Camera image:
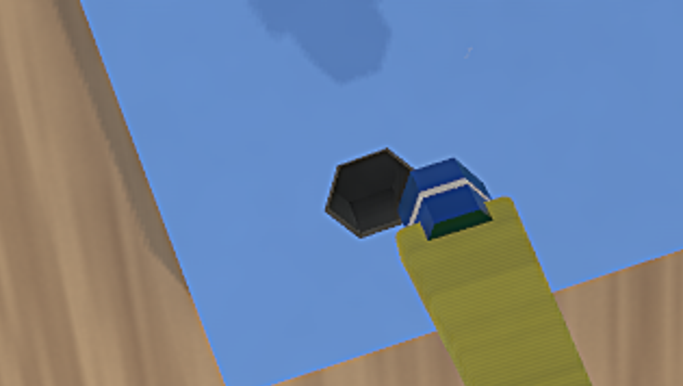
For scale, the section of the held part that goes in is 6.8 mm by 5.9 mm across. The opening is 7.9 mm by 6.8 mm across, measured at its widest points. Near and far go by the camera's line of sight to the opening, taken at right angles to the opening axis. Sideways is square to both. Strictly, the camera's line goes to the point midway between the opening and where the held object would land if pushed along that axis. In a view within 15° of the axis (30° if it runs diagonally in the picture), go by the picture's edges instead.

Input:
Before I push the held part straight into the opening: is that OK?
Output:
No. Shift the held part 4.7 mm left and 4.2 mm to the far side. Then push it straight in.
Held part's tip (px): [439, 194]
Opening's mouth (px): [373, 193]
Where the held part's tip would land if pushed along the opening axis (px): [409, 130]
